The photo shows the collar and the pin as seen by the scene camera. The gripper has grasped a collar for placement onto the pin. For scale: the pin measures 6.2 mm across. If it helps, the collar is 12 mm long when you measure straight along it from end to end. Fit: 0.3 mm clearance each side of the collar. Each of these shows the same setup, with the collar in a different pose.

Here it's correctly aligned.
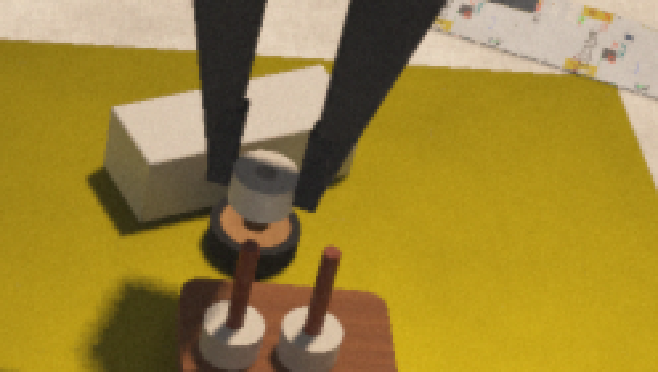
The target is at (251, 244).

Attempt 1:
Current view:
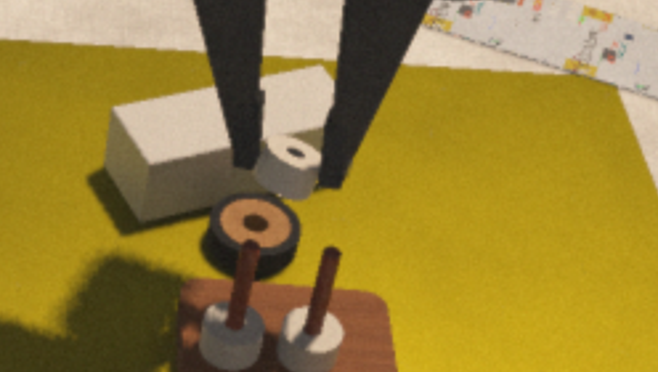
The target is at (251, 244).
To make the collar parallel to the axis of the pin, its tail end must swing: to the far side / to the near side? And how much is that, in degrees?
15° to the near side
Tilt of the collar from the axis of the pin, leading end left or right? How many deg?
12° left
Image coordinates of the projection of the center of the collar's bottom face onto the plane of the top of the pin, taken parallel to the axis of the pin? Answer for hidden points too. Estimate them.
(279, 190)
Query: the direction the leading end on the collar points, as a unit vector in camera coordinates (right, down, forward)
[-0.35, 0.82, 0.44]

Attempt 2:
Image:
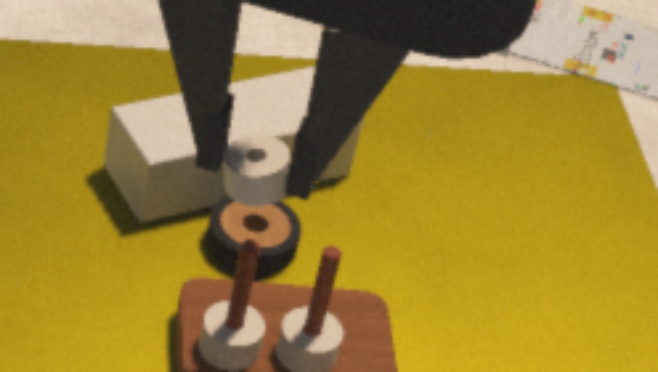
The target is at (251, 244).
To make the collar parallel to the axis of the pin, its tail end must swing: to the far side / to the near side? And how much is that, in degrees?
0°
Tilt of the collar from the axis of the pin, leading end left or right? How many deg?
11° right
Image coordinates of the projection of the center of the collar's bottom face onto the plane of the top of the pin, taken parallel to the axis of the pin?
(246, 238)
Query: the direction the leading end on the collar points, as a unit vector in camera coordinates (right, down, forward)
[0.07, 0.78, 0.62]

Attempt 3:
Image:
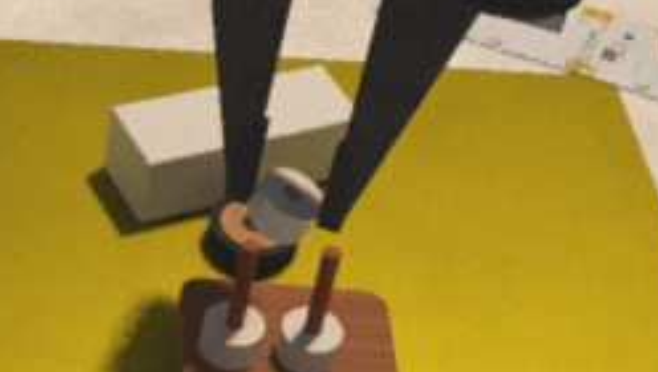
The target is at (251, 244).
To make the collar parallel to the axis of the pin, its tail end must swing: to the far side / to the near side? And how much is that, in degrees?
2° to the far side
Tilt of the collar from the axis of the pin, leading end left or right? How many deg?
17° left
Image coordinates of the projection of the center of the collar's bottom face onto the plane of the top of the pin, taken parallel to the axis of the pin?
(266, 260)
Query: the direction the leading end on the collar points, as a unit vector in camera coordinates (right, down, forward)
[-0.39, 0.64, 0.66]

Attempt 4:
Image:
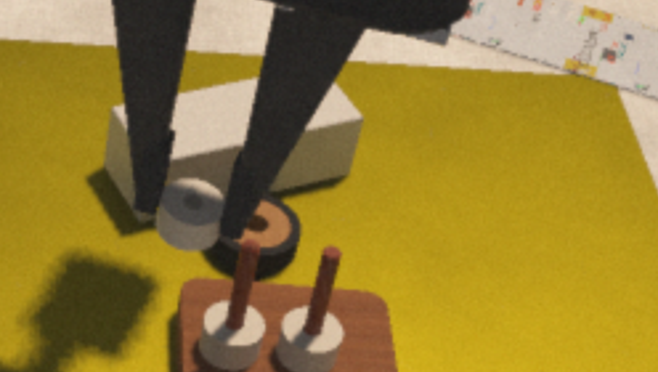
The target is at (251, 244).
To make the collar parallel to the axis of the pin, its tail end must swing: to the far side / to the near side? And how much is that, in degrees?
3° to the far side
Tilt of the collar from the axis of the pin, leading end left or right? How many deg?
2° left
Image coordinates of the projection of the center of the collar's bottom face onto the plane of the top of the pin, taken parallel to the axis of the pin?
(186, 230)
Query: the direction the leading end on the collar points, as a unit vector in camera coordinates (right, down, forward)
[-0.15, 0.71, 0.69]

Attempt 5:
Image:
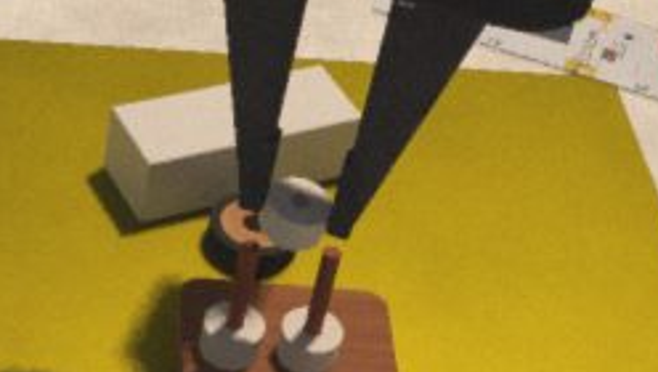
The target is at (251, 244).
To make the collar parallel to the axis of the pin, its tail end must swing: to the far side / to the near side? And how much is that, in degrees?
3° to the far side
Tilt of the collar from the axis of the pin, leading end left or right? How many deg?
5° left
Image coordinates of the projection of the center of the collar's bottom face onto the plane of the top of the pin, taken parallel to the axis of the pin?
(285, 250)
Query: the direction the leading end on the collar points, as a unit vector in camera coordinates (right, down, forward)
[-0.20, 0.70, 0.69]

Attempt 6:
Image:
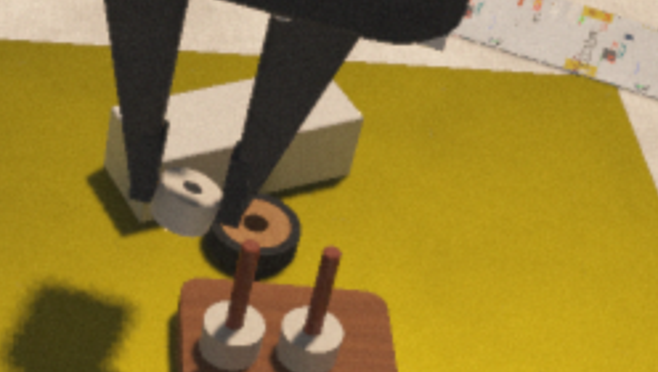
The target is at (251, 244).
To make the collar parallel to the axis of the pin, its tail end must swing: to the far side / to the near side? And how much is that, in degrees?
10° to the near side
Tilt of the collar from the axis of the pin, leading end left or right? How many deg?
13° left
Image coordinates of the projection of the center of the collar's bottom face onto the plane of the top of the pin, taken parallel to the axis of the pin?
(177, 223)
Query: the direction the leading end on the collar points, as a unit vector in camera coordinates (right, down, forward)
[-0.35, 0.79, 0.51]

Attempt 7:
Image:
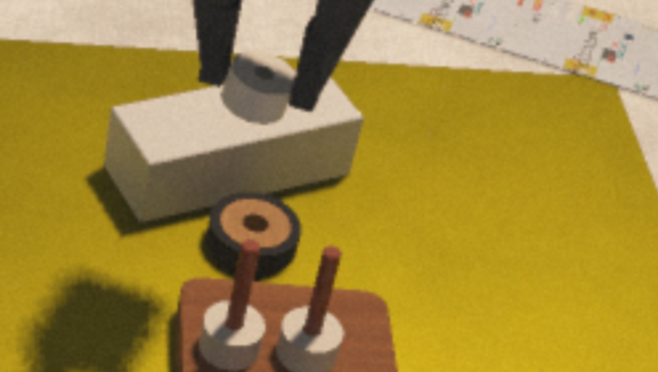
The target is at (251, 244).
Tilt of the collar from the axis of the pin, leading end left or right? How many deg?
7° left
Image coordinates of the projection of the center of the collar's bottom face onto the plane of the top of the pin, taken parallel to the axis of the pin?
(229, 221)
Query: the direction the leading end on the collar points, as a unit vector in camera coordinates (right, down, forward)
[-0.24, 0.73, 0.63]
